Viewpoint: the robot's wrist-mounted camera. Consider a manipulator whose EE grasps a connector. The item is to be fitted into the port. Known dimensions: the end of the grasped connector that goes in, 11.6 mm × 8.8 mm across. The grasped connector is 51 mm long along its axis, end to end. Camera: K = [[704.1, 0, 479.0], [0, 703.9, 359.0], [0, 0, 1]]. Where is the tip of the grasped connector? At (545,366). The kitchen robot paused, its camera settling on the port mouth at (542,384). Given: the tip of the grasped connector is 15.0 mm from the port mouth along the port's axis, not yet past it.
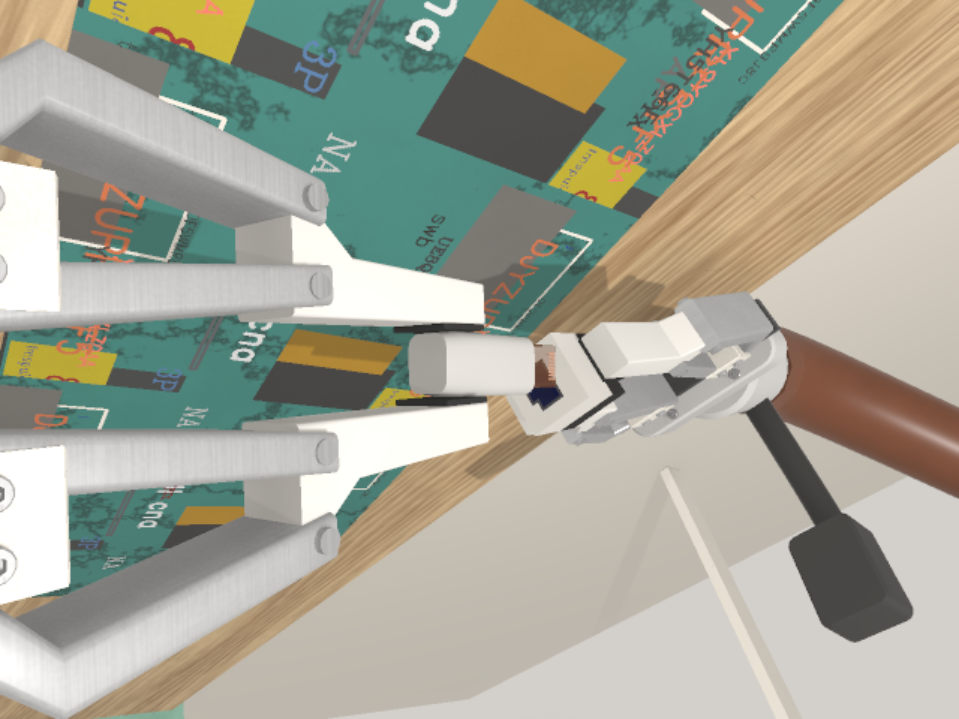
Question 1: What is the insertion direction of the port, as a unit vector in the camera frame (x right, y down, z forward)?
[0.58, -0.02, 0.81]

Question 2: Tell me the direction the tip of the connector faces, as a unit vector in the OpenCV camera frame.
[0.60, 0.02, 0.80]

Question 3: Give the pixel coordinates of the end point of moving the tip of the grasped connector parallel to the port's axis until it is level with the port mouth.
(571,365)

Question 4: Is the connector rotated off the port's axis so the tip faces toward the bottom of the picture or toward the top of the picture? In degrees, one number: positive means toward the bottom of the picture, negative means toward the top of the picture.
2

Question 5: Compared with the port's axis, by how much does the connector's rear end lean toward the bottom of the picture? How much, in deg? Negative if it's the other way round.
-2

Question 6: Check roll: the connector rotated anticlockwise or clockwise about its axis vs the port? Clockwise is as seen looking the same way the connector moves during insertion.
Clockwise

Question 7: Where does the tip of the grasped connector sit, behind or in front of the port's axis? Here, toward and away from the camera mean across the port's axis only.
In front

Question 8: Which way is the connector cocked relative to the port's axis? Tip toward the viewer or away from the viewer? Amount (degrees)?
Toward, 1°

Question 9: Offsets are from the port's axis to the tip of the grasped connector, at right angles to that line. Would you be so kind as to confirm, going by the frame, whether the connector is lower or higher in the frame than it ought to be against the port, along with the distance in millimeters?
Higher, 5.2 mm

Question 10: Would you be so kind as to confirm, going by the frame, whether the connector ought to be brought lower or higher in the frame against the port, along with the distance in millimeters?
Lower, 5.2 mm

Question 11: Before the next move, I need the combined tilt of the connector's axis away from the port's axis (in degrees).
2°
